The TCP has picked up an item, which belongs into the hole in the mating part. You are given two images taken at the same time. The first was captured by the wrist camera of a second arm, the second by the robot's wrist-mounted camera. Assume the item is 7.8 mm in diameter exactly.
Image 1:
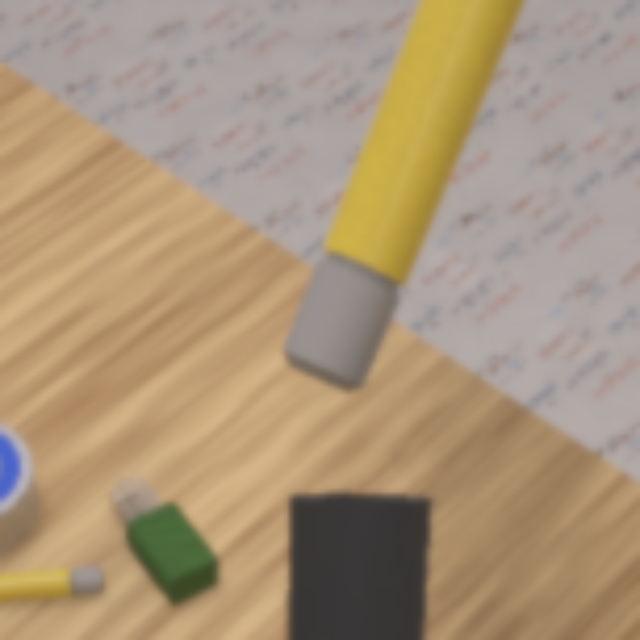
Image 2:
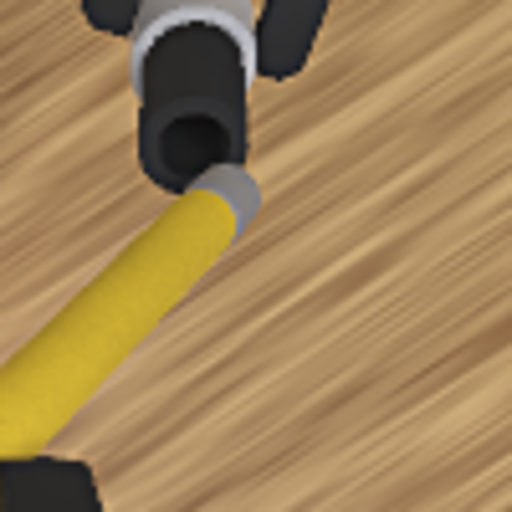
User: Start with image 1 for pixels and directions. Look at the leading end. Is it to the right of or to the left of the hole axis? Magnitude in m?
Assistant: 0.004 m left

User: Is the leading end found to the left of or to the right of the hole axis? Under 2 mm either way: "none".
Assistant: Left

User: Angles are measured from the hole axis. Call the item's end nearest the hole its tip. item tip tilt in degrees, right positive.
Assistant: -22

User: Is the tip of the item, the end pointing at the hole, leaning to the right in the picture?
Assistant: No
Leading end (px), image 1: x=318, y=379
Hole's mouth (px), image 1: x=360, y=497
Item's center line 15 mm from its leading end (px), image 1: x=390, y=202
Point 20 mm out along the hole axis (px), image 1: x=369, y=252
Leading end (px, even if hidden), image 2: x=229, y=194
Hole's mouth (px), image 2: x=193, y=147
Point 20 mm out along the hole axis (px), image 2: x=194, y=234
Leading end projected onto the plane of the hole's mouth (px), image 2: x=227, y=153
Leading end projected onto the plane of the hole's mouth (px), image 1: x=315, y=496

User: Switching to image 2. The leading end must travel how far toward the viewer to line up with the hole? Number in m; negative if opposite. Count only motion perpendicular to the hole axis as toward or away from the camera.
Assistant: 0.001

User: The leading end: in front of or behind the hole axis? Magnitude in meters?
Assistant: 0.001 m behind
